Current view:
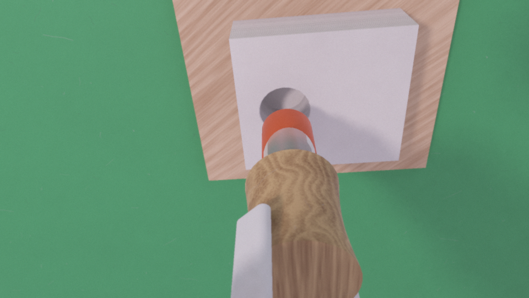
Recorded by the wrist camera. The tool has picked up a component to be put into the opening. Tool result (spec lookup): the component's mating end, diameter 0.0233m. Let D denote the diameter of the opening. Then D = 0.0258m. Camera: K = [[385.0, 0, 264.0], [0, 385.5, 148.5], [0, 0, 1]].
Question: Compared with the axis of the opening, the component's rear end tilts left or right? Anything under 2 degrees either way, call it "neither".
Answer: neither

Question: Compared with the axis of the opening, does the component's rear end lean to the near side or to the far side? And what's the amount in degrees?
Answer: 0 degrees
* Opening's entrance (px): (284, 111)
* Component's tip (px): (286, 129)
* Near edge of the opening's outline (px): (282, 88)
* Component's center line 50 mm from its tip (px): (293, 201)
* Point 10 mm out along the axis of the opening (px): (285, 121)
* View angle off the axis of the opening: 29 degrees
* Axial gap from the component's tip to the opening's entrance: 17.8 mm
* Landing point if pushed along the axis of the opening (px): (284, 111)
